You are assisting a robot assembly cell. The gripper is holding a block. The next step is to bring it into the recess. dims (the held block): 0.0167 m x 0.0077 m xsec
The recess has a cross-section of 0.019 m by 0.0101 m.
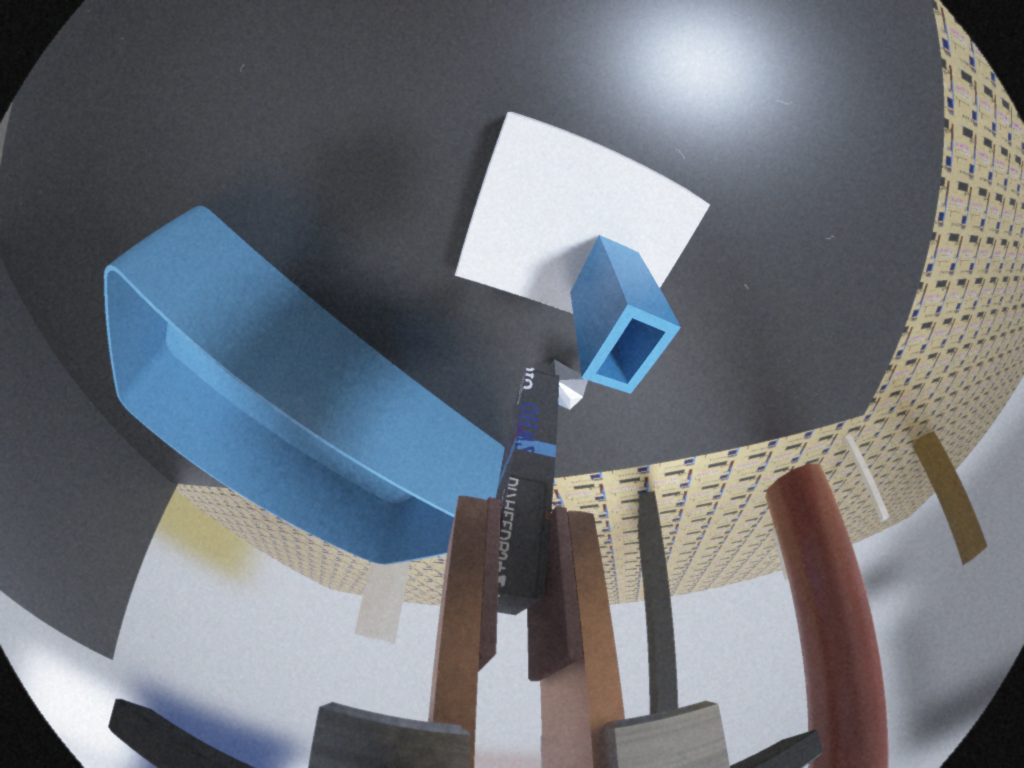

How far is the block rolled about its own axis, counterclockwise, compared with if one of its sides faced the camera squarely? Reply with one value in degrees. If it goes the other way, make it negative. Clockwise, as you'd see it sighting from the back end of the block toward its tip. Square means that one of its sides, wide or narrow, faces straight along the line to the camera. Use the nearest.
-10

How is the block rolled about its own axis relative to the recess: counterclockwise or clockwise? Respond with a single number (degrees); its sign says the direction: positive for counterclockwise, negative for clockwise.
6

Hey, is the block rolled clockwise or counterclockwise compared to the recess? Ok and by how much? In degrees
6° counterclockwise

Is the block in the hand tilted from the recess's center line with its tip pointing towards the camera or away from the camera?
Away

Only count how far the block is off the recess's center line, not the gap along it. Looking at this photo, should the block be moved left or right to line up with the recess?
It should be moved right.

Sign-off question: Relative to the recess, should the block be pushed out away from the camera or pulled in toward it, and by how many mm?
In toward the camera, 1.6 mm

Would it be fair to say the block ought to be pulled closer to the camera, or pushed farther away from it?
pulled

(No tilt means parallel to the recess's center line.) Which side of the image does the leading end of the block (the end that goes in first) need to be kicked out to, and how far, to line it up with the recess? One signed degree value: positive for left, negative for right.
3°

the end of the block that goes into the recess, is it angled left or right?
right
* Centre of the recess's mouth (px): [630, 353]
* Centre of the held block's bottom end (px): [533, 395]
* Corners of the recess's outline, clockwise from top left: [632, 317], [665, 332], [627, 384], [595, 373]
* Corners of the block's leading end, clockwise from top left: [527, 365], [559, 374], [539, 420], [510, 413]
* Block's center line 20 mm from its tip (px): [525, 463]
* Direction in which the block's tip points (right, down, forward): [0.13, -0.67, 0.73]
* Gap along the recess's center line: 9.0 mm
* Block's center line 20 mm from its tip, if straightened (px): [531, 464]
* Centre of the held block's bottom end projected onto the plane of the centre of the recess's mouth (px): [534, 370]
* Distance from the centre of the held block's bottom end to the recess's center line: 25.1 mm
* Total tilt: 4°
